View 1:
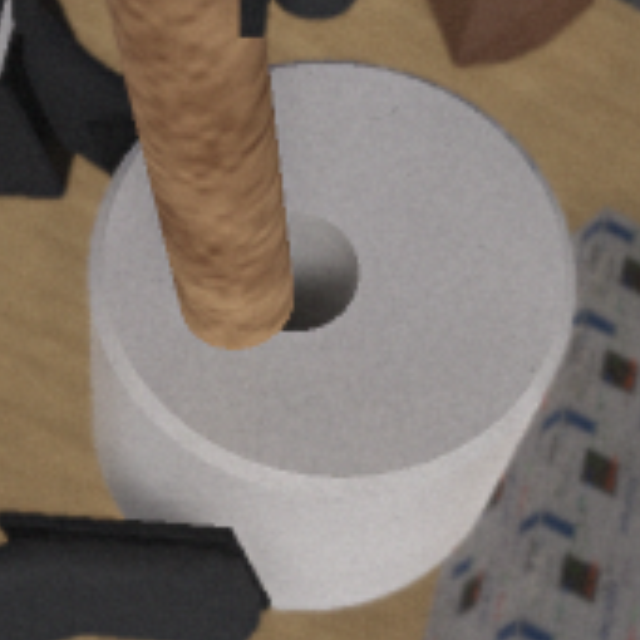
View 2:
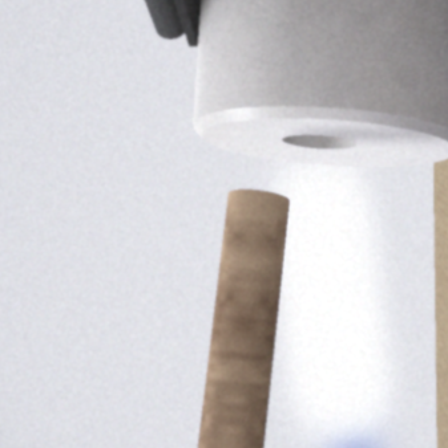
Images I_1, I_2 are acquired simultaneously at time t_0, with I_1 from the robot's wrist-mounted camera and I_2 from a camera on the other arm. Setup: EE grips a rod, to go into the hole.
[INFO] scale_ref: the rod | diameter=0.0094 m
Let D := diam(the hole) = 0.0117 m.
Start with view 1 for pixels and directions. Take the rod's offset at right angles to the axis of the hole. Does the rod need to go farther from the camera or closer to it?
Farther from the camera, by 8 mm.

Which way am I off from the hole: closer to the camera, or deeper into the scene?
Closer to the camera.

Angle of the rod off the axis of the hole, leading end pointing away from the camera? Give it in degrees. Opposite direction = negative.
2

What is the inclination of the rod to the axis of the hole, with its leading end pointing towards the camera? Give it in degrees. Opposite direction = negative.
-2

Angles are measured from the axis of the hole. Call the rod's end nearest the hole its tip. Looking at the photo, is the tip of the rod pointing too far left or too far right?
It's pointing too far right.

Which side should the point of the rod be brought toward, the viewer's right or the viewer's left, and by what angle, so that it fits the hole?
The viewer's left, 8°
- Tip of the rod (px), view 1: (236, 297)
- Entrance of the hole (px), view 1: (292, 270)
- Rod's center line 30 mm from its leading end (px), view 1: (201, 96)
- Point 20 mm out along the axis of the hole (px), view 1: (315, 149)
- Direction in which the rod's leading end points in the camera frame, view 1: [0.16, 0.30, 0.94]
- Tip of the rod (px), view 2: (259, 197)
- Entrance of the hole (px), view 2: (319, 142)
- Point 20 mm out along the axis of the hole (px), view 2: (310, 270)
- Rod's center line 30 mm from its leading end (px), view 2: (236, 399)
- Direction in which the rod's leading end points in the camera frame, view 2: [0.10, -0.99, 0.14]
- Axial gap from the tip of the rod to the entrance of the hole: 10 mm
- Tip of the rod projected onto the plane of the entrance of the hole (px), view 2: (263, 134)
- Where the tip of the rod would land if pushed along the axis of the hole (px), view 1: (229, 347)
